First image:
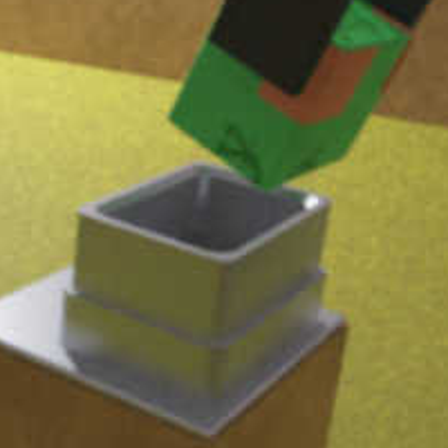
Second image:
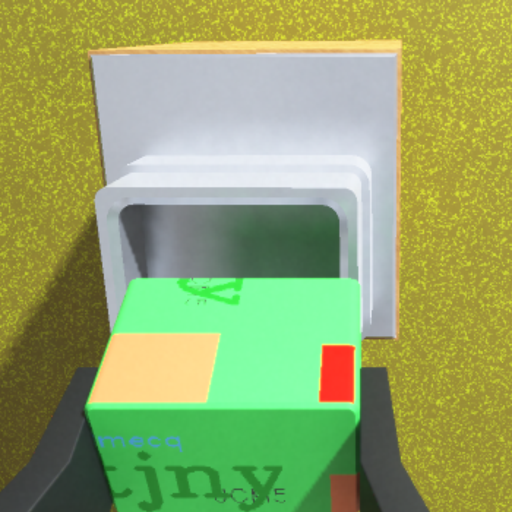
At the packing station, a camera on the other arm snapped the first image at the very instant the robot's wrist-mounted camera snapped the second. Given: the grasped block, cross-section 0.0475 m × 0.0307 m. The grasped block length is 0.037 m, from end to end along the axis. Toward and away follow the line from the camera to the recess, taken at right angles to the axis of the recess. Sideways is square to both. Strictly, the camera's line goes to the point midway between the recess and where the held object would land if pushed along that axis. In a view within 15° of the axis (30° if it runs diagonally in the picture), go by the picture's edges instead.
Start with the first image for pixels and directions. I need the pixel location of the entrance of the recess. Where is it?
(211, 204)
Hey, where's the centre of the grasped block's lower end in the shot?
(259, 140)
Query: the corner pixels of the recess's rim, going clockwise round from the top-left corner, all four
(97, 210), (203, 166), (314, 198), (220, 252)
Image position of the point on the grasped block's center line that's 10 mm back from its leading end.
(277, 106)
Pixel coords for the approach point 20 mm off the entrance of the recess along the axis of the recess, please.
(221, 127)
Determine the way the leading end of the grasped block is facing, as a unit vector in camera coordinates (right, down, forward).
[-0.40, 0.79, 0.46]
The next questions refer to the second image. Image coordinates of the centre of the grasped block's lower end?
(250, 334)
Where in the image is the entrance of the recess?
(230, 279)
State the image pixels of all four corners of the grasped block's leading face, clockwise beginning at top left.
(131, 279), (356, 279), (357, 383), (155, 383)
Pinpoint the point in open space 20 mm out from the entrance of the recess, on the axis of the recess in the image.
(212, 306)
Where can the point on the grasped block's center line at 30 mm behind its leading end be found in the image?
(234, 436)
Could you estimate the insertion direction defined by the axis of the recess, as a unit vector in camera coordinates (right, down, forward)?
[0.04, -0.36, 0.93]
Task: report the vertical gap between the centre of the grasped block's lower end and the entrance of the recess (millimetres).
17 mm
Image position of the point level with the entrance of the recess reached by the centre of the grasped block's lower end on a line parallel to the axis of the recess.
(263, 309)
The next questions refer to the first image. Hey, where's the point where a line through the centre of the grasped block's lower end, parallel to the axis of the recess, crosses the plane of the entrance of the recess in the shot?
(249, 205)
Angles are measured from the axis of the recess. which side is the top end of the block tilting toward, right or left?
right
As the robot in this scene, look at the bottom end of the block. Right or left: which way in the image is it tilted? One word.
left
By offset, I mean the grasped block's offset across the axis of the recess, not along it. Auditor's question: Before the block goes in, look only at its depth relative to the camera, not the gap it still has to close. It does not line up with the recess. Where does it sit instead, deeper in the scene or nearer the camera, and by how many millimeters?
Deeper in the scene, 3 mm
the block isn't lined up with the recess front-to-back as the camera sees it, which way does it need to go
forward, toward the camera
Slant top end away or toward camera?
away
